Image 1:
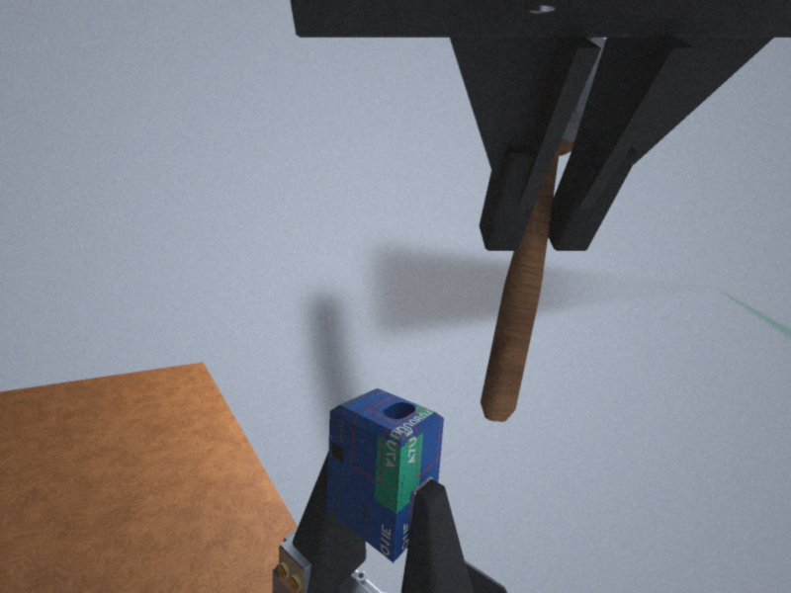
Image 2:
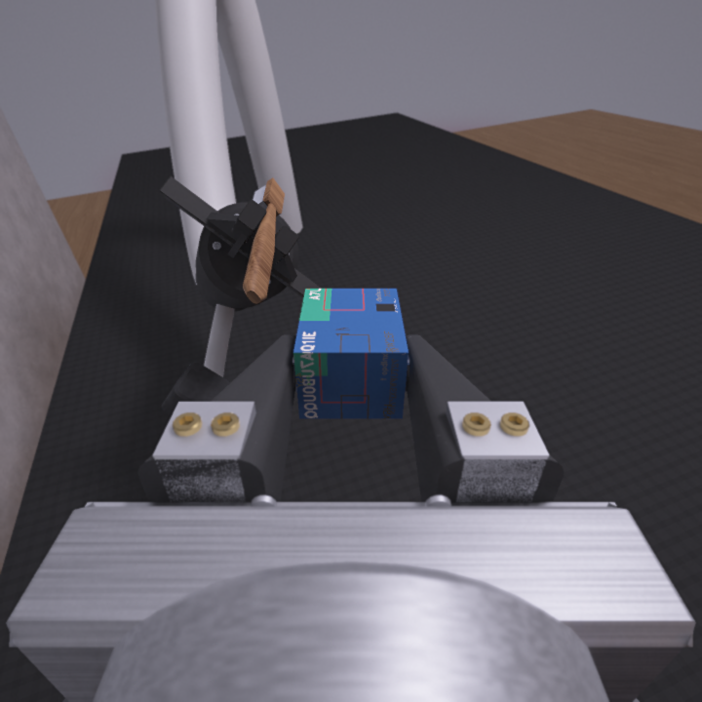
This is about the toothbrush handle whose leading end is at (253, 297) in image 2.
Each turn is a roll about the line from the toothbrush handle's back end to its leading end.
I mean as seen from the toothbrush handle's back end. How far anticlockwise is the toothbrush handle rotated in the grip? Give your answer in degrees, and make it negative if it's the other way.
21
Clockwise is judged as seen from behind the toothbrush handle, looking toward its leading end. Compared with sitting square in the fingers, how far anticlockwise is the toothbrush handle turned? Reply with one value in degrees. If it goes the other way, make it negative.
21
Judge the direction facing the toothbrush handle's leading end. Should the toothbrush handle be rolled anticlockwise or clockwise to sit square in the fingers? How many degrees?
Anticlockwise, 21 deg
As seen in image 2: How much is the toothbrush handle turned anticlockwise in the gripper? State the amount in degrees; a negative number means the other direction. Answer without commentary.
-21
